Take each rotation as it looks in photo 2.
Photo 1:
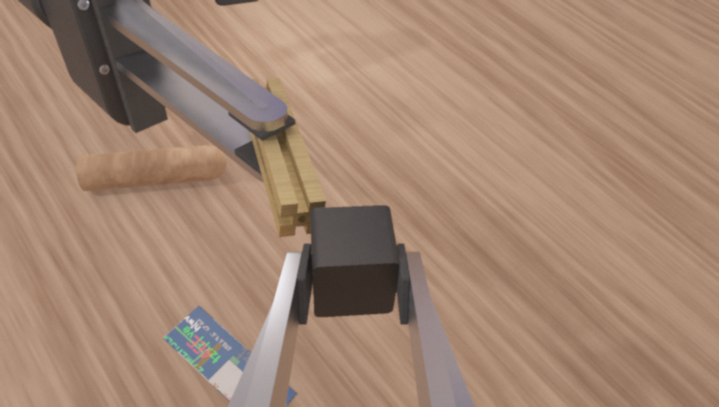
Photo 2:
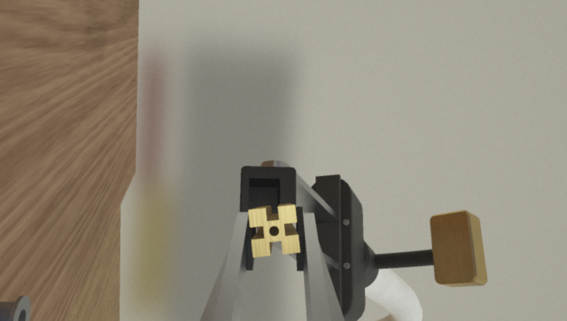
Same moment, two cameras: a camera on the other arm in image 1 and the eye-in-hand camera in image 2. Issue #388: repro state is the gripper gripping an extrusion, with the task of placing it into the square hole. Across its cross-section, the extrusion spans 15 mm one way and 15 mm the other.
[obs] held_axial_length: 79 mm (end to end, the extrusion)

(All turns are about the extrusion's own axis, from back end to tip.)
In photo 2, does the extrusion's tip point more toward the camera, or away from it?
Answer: Away
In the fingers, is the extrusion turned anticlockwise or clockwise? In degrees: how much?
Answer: Anticlockwise, 6.9 degrees
